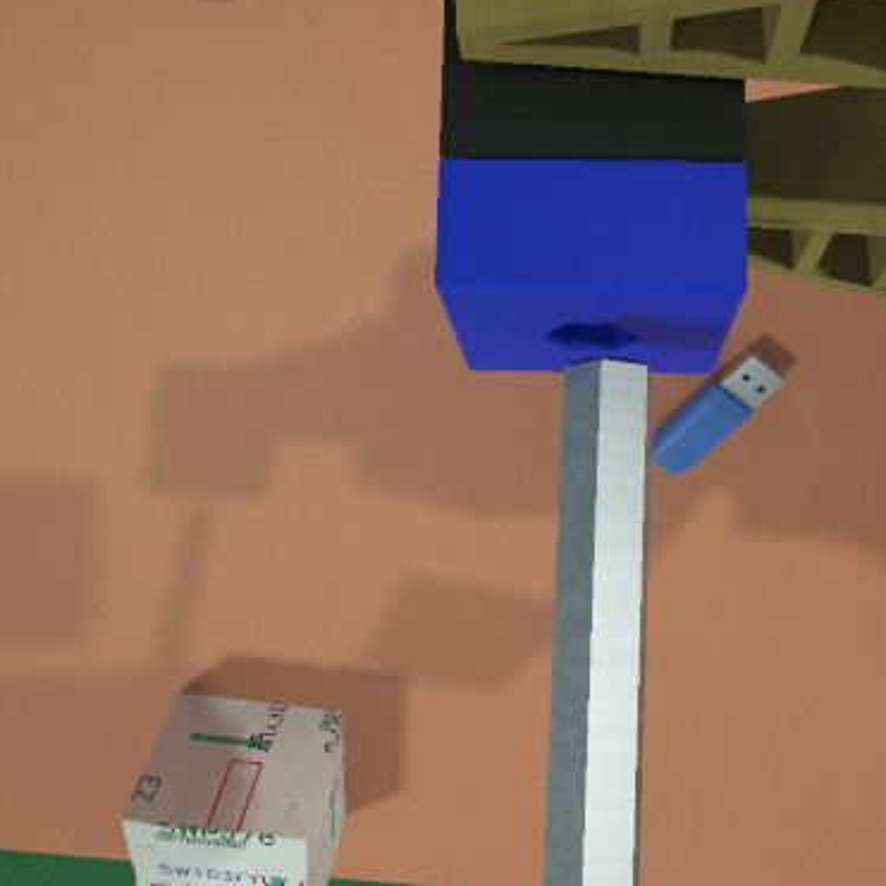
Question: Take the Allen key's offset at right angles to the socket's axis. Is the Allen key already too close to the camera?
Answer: Yes
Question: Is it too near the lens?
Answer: Yes
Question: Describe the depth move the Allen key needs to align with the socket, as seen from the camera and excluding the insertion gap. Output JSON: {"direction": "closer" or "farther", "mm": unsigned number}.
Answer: {"direction": "farther", "mm": 2.5}
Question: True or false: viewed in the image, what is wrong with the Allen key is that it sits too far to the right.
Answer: True
